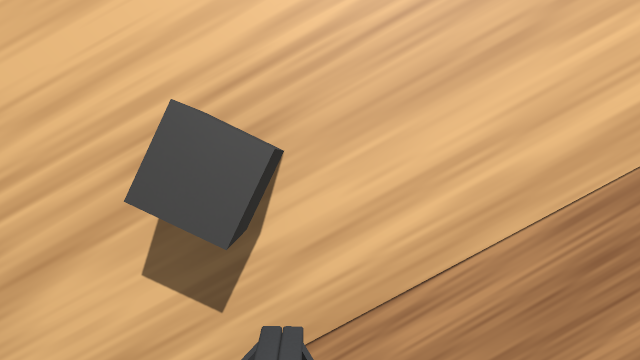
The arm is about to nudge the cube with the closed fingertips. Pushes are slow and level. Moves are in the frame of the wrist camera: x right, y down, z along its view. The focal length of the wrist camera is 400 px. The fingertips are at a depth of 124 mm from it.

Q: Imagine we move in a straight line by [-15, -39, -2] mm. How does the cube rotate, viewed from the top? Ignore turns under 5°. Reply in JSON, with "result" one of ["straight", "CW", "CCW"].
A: {"result": "straight"}

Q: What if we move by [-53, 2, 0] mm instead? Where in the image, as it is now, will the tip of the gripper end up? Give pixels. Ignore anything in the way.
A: [110, 344]

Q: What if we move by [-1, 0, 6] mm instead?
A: [282, 330]

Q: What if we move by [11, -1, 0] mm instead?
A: [319, 335]
